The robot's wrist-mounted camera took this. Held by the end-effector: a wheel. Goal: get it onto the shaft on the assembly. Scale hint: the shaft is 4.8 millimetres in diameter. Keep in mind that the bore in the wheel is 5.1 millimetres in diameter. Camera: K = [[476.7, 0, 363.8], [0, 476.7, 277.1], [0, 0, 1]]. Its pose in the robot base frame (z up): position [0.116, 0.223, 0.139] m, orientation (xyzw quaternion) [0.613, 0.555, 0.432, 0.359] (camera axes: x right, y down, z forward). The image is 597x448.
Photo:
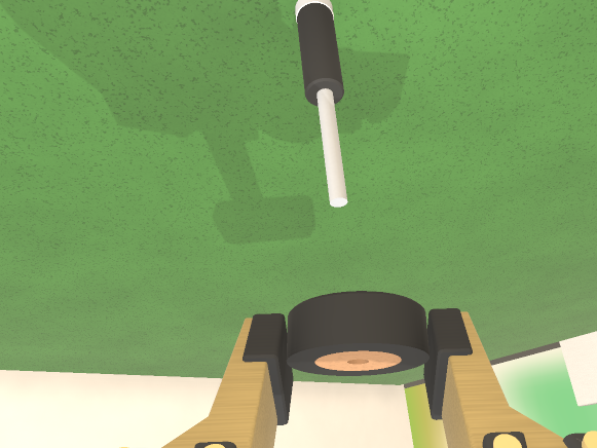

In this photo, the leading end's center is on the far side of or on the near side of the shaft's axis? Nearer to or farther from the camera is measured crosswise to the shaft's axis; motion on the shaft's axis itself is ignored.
far side
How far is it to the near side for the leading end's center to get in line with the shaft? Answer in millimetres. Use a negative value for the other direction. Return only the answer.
1.3
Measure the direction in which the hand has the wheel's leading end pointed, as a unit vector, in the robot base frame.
[0.02, 0.10, -0.99]
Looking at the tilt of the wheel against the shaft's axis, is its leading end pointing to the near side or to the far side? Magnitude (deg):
far side, 1.2 degrees
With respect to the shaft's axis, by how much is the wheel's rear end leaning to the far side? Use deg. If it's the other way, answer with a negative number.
-1.2
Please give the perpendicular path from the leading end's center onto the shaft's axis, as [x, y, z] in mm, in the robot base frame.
[-1.3, -0.9, 0.0]
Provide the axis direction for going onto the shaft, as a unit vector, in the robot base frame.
[0.00, 0.00, -1.00]
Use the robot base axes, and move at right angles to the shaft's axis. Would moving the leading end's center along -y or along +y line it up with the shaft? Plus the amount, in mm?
-y, 0.9 mm
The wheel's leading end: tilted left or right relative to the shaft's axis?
right
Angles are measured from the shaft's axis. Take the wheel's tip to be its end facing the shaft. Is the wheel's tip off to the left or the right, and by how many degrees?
The right, 5.6°
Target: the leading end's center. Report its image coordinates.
(356, 314)
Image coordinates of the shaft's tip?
(338, 202)
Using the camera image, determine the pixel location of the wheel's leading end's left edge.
(289, 317)
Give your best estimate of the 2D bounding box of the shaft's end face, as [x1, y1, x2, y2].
[329, 197, 347, 207]
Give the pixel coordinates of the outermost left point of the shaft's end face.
(329, 203)
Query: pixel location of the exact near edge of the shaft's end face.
(338, 197)
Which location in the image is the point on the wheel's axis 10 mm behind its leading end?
(358, 354)
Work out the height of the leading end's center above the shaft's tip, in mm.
31.3 mm
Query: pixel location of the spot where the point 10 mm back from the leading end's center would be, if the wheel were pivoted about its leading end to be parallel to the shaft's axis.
(362, 354)
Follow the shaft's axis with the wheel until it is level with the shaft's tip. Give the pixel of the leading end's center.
(342, 204)
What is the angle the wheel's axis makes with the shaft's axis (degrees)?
5.7 degrees
